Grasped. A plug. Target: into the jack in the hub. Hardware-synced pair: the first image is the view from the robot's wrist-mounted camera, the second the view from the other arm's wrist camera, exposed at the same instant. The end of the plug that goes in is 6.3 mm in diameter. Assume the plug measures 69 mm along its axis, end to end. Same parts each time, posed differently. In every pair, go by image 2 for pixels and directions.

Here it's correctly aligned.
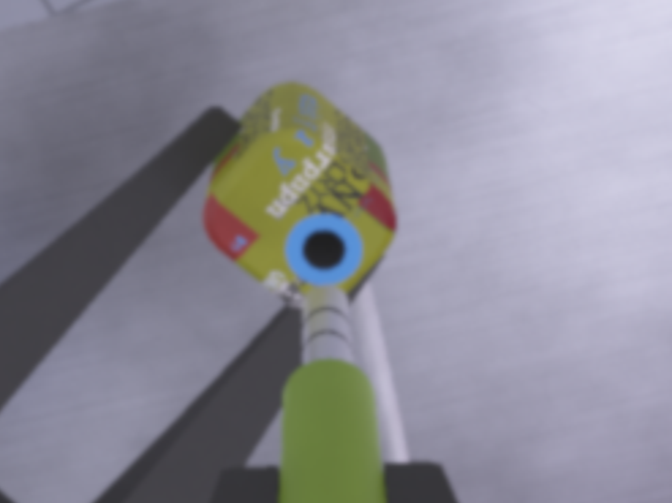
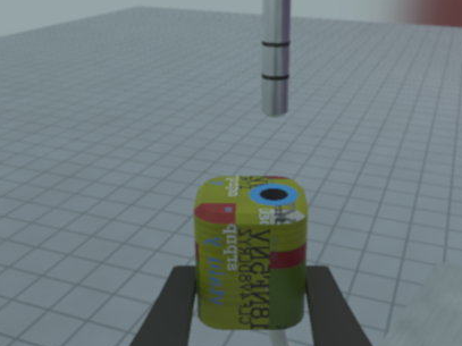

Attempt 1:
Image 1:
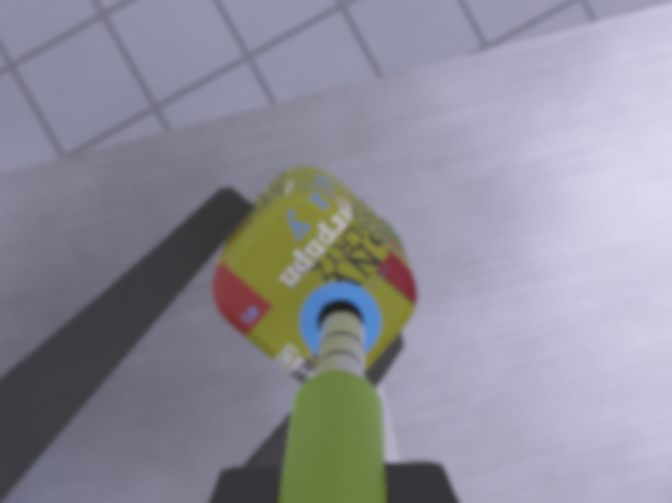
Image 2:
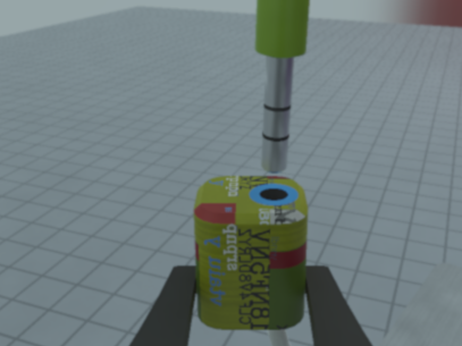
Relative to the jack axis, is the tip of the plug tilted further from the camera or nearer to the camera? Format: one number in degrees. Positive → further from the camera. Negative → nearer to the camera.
5
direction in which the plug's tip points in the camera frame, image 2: [-0.03, 0.90, 0.42]

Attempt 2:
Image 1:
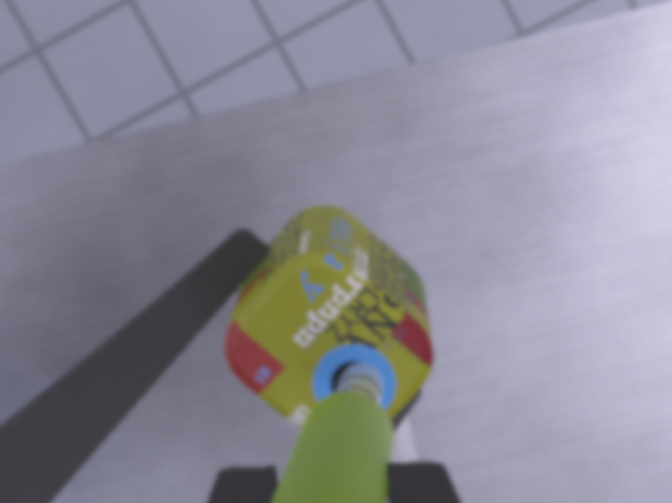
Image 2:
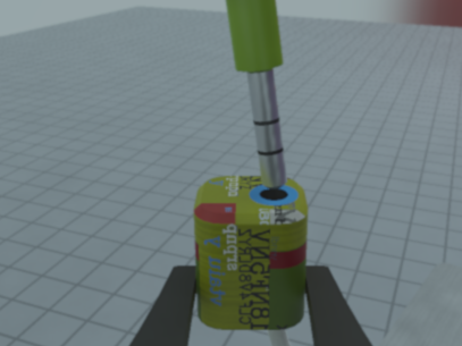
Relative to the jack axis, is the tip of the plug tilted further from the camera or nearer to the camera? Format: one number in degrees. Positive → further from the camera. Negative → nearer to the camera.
-4
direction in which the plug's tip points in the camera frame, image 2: [0.13, 0.95, 0.27]
